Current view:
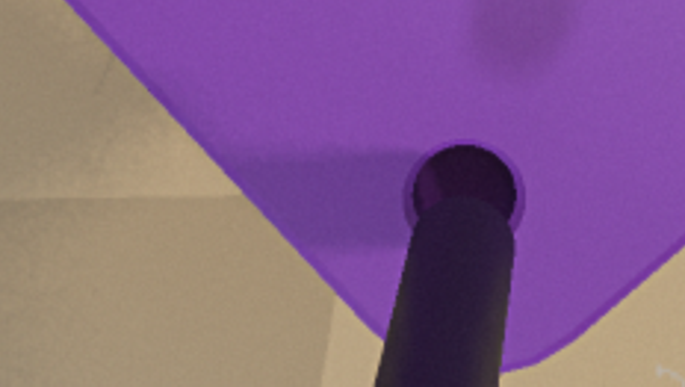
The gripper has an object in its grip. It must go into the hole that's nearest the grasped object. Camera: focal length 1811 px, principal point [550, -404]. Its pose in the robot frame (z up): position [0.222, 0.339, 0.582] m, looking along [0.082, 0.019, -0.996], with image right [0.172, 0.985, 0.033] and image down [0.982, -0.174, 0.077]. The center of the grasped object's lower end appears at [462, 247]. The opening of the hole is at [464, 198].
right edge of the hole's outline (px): [516, 200]
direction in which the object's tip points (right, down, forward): [0.04, -0.09, 0.99]
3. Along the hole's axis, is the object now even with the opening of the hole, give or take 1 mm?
no
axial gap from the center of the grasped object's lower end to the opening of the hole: 8 mm
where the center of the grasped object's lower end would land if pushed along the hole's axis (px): [464, 198]
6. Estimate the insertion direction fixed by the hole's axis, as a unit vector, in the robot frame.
[0.00, 0.00, -1.00]
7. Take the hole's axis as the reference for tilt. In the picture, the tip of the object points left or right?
right
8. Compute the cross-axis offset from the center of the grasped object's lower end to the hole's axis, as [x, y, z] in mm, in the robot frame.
[0.0, 0.0, 0.0]
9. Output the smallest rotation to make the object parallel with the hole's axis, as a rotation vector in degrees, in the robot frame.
[-4, 0, 0]
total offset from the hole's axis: 0 mm
